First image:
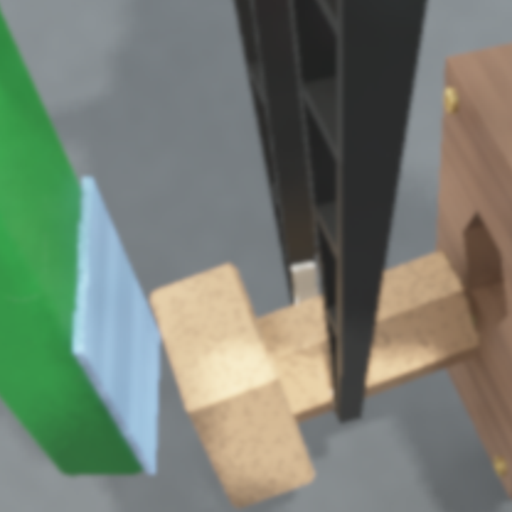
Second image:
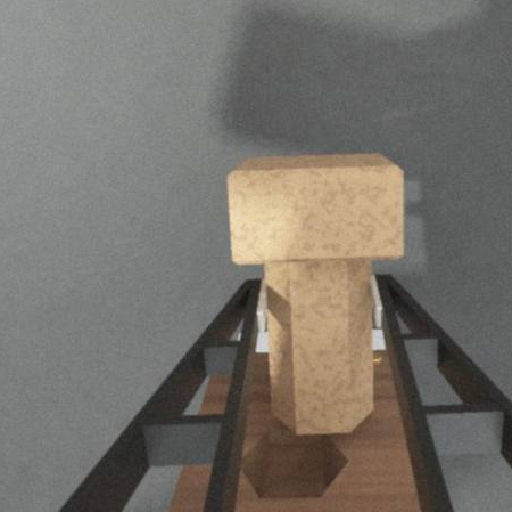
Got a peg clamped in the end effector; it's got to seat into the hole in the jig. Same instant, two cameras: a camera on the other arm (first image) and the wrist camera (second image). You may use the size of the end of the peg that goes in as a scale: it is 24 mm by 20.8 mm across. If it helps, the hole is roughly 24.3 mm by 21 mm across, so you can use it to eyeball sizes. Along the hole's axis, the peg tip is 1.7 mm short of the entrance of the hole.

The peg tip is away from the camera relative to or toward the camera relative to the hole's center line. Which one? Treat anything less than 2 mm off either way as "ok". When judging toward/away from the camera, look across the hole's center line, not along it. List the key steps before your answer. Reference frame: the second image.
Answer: The second image: tip at (322, 413), hole at (292, 461)
The first image: tip at (460, 304), hole at (484, 272)
Let g be the gap along the axis, d the offset away from the second image's camera, and s the offset to the right in the second image
s ≈ 7.3 mm
In the second image it looks 10.2 mm out along the axis: 0.76 g + 0.65 d - 0.02 s = 10.2
In the first image it looks 5.1 mm across the axis (down is positive): 0.73 d - 0.69 s = 5.1
Solving: g = 1.7 mm, d = 13.9 mm
So: away

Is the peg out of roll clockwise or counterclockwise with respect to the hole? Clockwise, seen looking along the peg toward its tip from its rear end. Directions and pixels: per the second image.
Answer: counterclockwise

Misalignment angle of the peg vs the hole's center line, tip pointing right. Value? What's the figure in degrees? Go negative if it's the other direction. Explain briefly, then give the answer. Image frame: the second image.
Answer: Tip at (322, 413)
50 mm back along its center line: (316, 203)
If it were straight, that would be at (315, 212)
The difference has a component of 2.6 px right
At about 4.68 px/mm, that's 2.6 / 4.68 = 0.6 mm
Its rear end leans asin(0.6 / 50) = 1° that way, so its tip points left
So: -1

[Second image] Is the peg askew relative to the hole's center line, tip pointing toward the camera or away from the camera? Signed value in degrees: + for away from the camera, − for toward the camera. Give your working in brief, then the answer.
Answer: Tip at (322, 413)
50 mm back along its center line: (316, 203)
If it were straight, that would be at (315, 212)
The difference has a component of 11.9 px away from the camera
At about 1.49 px/mm, that's 11.9 / 1.49 = 8.0 mm
Its rear end leans asin(8.0 / 50) = 9° that way, so its tip points toward the camera
So: -9
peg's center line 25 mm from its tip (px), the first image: (347, 346)
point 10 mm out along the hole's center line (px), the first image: (436, 284)
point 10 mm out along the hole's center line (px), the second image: (290, 423)
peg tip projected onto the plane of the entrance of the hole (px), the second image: (323, 419)
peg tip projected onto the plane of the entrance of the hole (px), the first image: (468, 302)

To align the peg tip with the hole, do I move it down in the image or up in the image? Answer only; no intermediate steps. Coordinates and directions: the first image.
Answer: up

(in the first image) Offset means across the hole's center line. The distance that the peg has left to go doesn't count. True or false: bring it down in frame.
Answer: False
